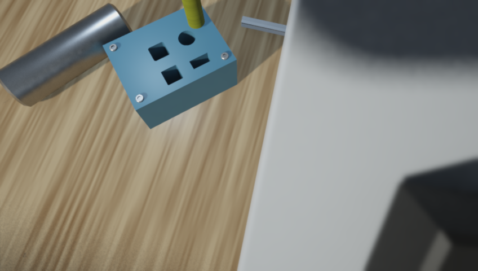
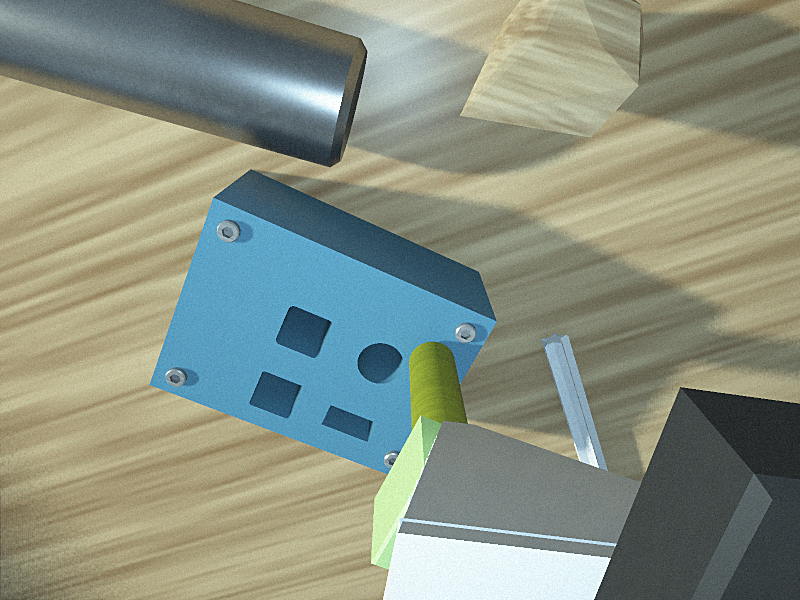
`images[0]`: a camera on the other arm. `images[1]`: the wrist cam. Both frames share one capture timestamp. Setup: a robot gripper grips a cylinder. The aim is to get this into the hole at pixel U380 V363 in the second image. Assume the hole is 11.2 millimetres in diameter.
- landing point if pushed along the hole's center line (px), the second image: (431, 358)
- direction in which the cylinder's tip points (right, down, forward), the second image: [0.00, -0.36, 0.93]
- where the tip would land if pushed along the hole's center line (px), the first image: (196, 23)
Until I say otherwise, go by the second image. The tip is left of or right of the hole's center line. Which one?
right
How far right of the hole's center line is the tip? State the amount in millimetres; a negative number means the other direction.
12
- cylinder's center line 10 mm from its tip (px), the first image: (194, 12)
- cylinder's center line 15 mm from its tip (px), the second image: (435, 390)
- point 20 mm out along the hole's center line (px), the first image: (181, 17)
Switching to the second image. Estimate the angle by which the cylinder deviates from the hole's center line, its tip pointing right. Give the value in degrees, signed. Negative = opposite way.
0
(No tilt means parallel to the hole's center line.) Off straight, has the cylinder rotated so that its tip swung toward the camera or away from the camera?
Away from the camera
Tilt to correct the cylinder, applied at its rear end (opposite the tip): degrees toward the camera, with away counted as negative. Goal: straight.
-2°
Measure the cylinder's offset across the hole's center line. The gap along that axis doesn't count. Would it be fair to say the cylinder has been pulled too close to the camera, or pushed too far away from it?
pulled
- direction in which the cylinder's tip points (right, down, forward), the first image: [0.04, 0.34, 0.94]
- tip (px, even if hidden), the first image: (196, 23)
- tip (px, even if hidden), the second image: (431, 359)
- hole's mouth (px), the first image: (186, 38)
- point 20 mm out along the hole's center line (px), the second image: (377, 410)
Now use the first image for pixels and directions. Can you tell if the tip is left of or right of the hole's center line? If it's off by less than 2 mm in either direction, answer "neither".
right
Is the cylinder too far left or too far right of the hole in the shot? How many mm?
Right, 8 mm
